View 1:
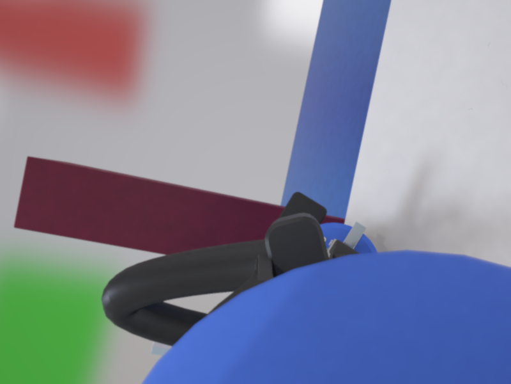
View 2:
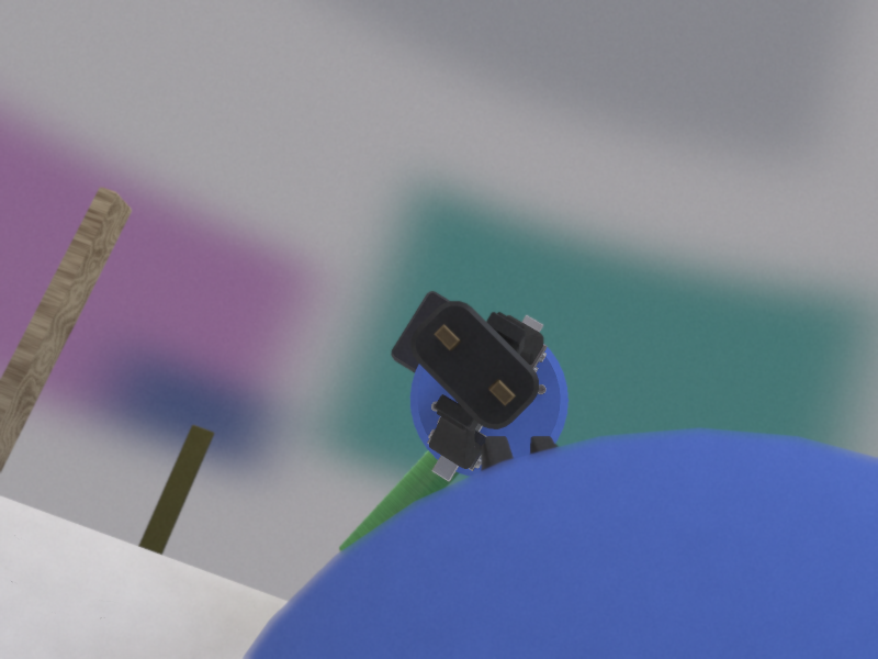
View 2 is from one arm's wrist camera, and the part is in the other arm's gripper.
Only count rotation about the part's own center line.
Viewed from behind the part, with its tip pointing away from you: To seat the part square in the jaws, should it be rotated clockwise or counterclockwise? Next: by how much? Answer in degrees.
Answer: Clockwise, 13.8°
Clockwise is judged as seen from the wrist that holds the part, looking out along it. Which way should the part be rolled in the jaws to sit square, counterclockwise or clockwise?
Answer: Clockwise
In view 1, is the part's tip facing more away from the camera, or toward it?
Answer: Away
